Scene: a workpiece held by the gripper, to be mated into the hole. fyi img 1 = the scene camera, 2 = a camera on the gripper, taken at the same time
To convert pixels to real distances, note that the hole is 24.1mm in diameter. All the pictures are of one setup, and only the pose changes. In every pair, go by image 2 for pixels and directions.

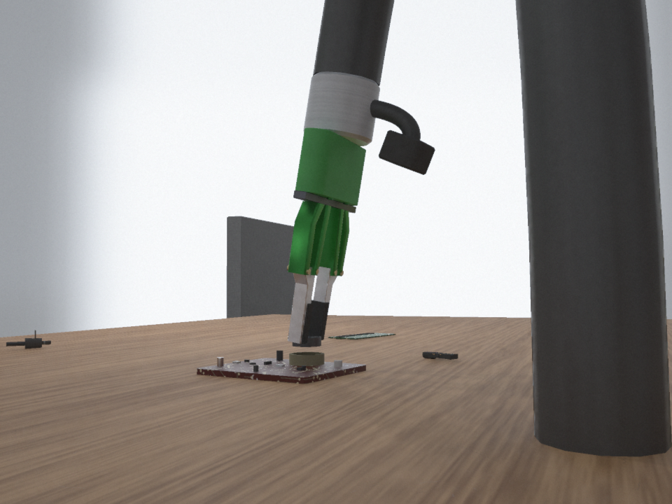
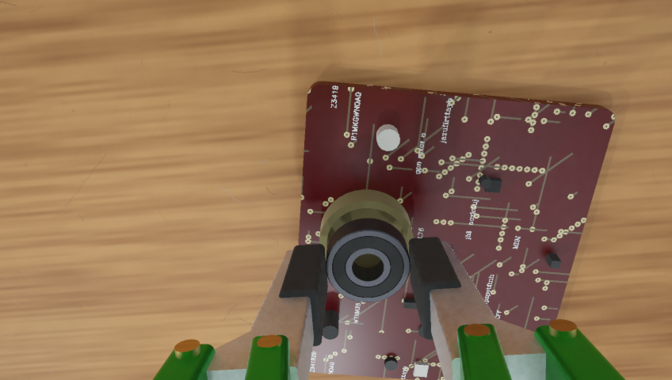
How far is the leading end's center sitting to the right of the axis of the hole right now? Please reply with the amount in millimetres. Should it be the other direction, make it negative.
0.0
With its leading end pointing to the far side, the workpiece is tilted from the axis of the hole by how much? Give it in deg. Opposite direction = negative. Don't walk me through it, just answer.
0.1
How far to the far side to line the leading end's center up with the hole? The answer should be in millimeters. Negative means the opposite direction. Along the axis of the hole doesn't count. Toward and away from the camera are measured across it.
0.1
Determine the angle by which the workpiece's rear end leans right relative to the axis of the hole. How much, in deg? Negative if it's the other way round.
-0.1
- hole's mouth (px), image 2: x=366, y=243
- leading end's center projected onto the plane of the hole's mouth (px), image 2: x=366, y=243
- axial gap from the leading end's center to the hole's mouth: 6.3 mm

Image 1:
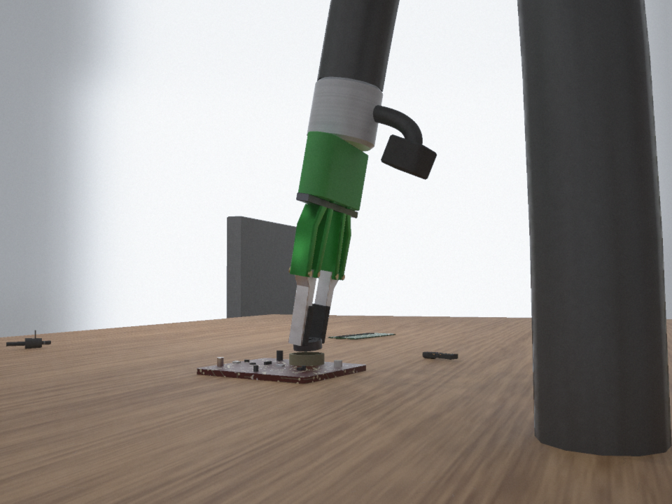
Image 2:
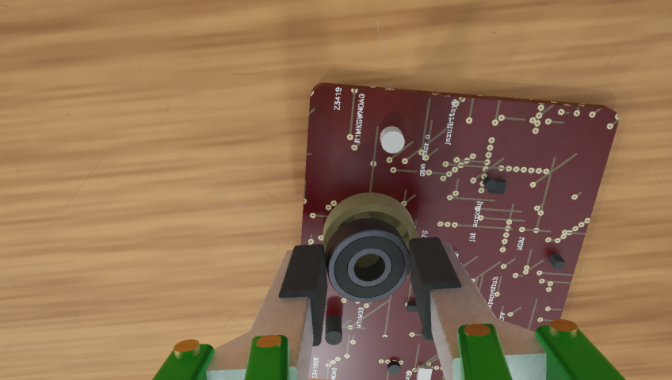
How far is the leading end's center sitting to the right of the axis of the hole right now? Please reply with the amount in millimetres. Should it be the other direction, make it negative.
-2.0
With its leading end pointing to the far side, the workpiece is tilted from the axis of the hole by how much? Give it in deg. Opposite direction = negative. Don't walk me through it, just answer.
-1.4
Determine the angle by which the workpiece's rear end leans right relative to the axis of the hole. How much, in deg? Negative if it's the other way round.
6.9
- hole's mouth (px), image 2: x=370, y=247
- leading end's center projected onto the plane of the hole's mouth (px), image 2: x=364, y=247
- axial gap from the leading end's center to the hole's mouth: 3.8 mm

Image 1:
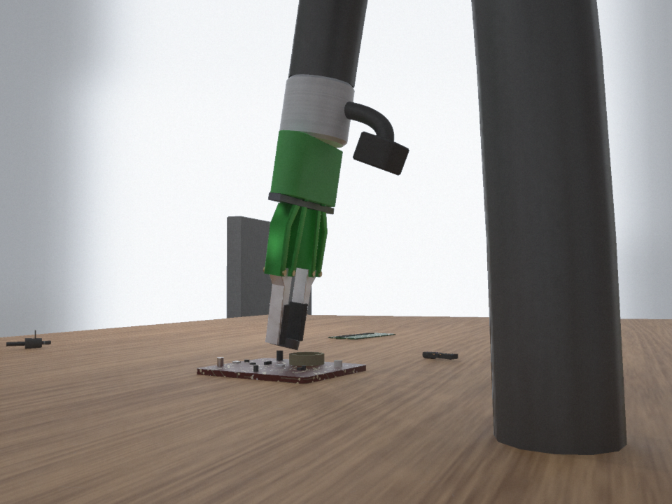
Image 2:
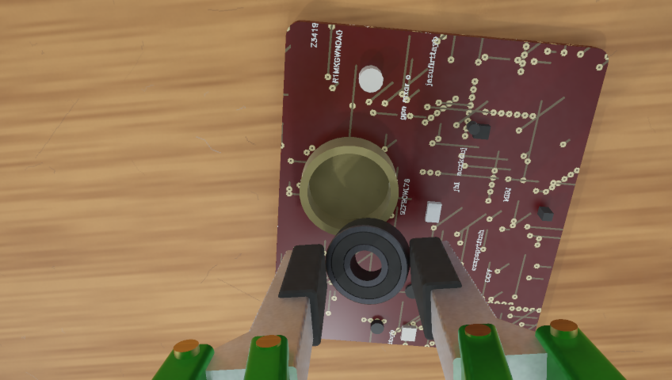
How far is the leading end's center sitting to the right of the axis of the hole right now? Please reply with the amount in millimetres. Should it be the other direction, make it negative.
5.4
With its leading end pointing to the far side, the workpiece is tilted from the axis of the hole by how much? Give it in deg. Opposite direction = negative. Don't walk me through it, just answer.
9.7
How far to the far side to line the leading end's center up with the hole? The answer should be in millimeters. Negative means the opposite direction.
-18.3
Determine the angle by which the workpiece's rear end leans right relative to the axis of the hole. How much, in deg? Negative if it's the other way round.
-12.3
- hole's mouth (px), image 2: x=349, y=193
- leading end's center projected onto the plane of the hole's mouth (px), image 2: x=369, y=247
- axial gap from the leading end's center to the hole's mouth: 5.3 mm
